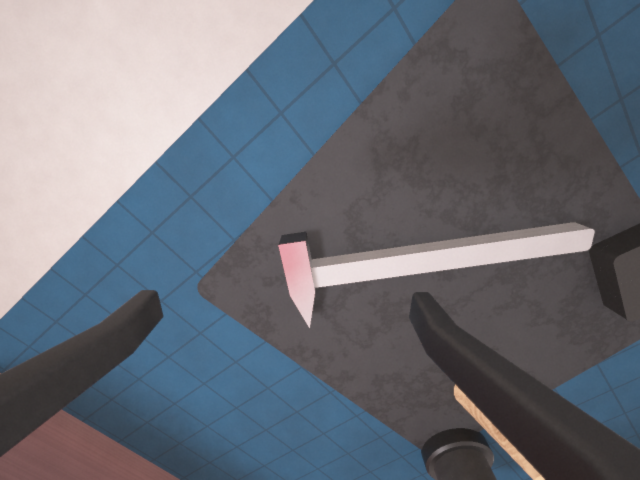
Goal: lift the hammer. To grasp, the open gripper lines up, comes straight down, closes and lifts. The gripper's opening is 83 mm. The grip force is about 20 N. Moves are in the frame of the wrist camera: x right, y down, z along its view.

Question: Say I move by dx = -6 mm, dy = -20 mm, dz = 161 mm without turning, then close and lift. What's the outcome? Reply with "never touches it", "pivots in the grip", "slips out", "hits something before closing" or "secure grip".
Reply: secure grip

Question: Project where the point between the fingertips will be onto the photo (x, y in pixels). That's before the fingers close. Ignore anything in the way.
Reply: [301, 241]
